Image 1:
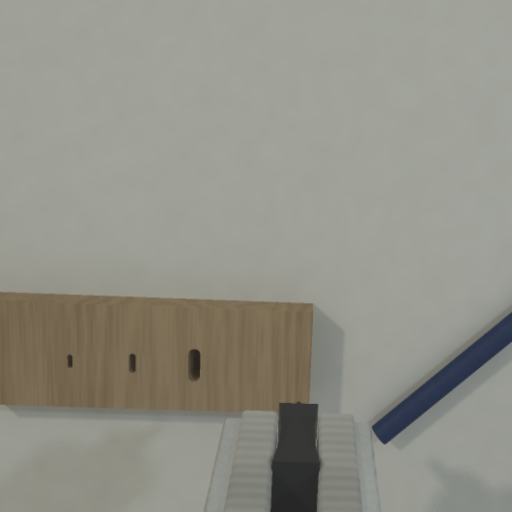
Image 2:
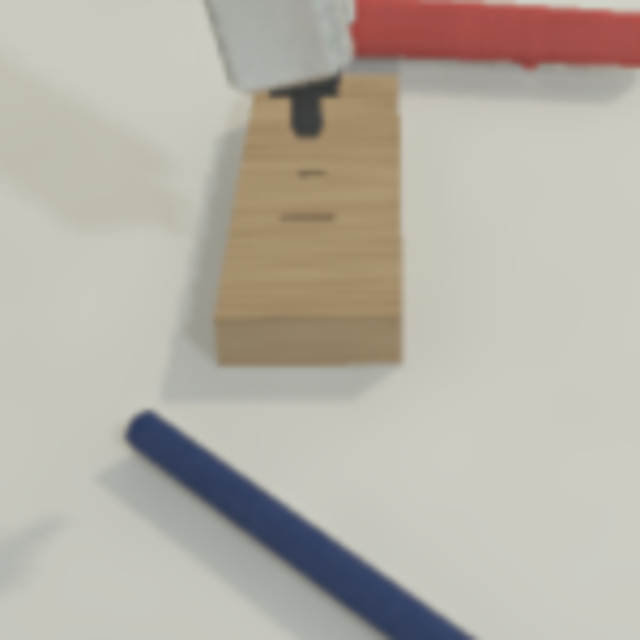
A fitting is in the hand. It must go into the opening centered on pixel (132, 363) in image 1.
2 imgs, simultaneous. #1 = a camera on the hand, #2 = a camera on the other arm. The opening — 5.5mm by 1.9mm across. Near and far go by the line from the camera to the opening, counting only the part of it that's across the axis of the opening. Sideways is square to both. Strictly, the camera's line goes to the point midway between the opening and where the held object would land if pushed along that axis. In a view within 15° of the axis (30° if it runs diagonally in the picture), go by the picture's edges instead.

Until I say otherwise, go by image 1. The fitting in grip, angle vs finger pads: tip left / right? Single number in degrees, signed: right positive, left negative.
0
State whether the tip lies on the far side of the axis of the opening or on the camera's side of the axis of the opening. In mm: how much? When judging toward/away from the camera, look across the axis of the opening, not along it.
camera's side, 18.8 mm
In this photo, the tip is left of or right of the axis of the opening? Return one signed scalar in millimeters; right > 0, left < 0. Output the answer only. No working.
+41.3
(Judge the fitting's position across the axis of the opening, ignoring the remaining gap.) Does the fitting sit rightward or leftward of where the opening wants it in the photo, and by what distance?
Rightward, 41.3 mm
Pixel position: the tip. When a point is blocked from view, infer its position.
(298, 408)
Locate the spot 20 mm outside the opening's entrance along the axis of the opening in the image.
(105, 395)
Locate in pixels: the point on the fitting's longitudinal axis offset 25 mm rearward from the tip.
(295, 472)
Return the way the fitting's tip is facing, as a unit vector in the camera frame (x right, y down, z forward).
[-0.03, -0.13, 0.99]
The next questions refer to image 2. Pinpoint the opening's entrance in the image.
(311, 173)
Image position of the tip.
(307, 137)
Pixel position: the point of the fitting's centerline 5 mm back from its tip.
(306, 105)
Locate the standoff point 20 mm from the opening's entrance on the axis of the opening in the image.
(306, 68)
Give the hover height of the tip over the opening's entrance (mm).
28.6 mm
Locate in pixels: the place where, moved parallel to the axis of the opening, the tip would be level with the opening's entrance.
(315, 306)
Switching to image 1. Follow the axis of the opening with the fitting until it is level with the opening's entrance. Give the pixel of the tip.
(300, 360)
